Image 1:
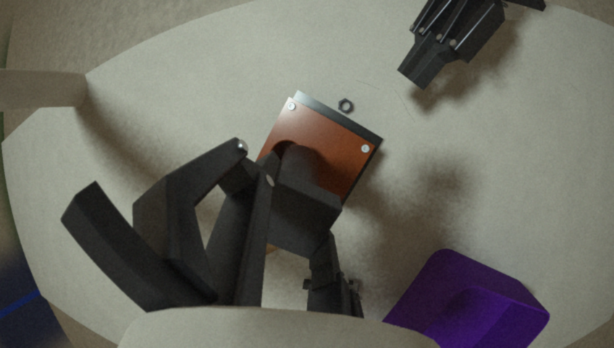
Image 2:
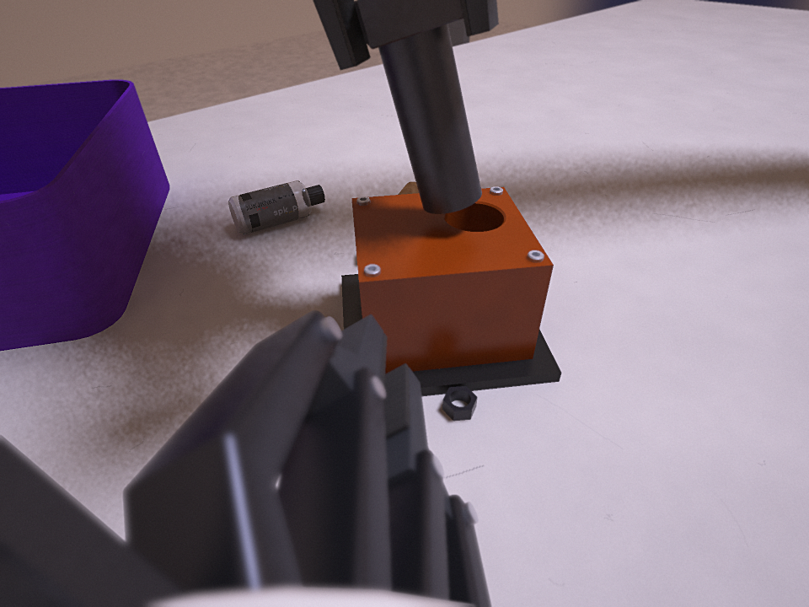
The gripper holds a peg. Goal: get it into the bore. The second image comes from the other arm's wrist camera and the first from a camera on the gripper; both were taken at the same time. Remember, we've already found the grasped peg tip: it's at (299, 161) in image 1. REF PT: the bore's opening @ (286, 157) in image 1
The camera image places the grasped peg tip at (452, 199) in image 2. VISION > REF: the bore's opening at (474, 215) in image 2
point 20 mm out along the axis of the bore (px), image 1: (279, 160)
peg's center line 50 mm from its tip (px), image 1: (296, 193)
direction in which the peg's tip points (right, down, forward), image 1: [0.00, -0.39, 0.92]
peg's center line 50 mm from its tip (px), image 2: (422, 77)
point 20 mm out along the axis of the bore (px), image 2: (478, 174)
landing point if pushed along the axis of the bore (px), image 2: (450, 222)
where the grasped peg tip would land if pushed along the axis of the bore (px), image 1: (302, 159)

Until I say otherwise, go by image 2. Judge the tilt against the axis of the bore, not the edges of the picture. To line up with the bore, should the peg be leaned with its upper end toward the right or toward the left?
Its upper end should be leaned toward the right.

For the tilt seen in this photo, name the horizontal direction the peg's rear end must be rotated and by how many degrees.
Right, 15.6°

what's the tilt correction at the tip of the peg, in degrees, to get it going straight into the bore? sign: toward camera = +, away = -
-3.5°

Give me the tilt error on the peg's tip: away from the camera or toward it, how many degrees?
Toward the camera, 3.5°

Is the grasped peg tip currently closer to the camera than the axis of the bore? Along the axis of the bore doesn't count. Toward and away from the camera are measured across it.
yes

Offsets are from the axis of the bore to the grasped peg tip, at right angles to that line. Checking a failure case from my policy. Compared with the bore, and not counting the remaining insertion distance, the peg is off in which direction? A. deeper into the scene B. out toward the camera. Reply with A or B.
B

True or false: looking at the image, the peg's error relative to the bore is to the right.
False

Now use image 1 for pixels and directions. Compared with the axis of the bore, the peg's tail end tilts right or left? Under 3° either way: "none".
right

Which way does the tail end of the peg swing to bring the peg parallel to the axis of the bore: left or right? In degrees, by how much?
left, 8.8°

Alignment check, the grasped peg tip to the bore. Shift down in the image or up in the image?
up

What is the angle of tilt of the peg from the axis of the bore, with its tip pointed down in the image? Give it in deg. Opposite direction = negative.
-13.2

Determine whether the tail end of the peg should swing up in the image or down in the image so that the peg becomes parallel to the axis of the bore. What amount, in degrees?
up, 13.2°
